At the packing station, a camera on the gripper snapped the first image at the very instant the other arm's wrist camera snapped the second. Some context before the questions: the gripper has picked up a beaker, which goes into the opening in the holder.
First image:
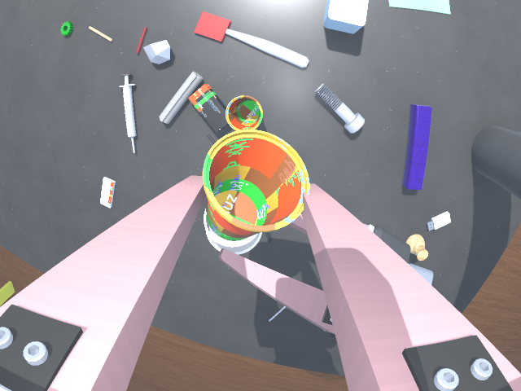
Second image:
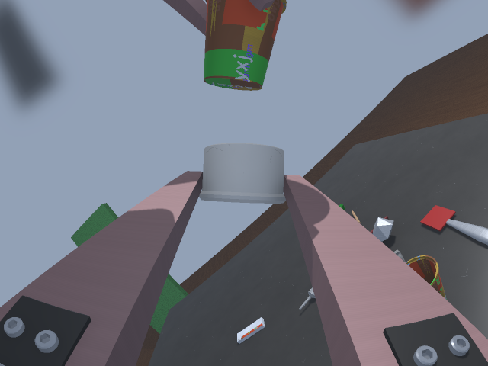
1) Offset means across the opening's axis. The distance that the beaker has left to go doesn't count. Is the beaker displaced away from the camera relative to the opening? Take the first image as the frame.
No
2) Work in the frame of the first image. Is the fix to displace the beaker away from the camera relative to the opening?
Yes
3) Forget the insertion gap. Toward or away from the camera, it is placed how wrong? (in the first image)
Too much toward the camera
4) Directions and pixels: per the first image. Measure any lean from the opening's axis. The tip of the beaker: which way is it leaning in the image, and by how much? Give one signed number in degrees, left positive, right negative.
14°
